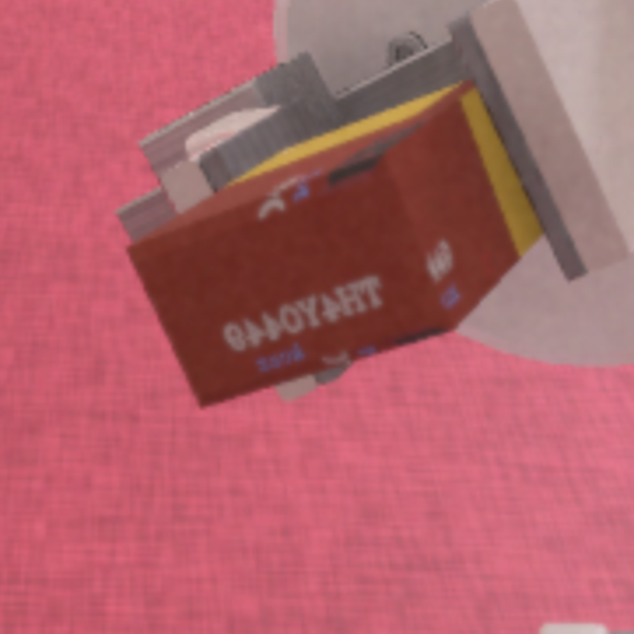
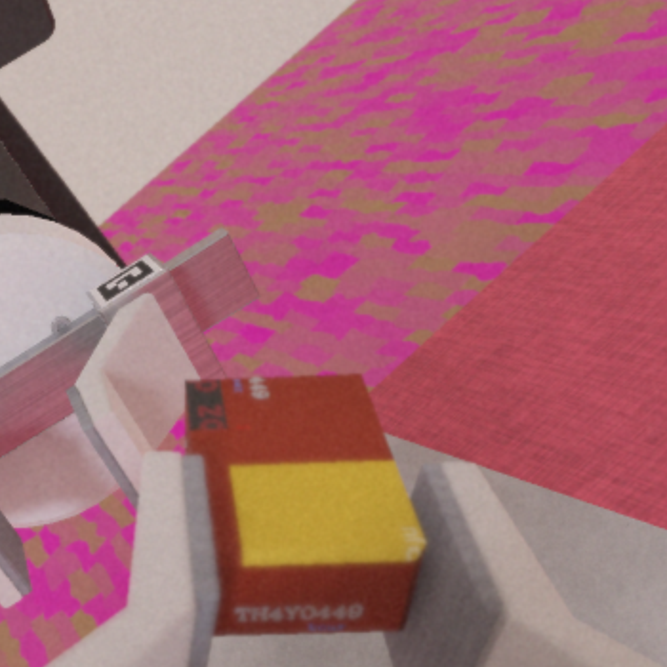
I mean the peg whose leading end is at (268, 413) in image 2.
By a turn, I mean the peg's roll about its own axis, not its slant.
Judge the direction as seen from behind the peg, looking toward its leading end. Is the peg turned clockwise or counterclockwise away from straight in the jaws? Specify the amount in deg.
counterclockwise, 5°
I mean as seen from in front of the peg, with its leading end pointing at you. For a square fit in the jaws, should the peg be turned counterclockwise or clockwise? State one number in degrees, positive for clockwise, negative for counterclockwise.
-5
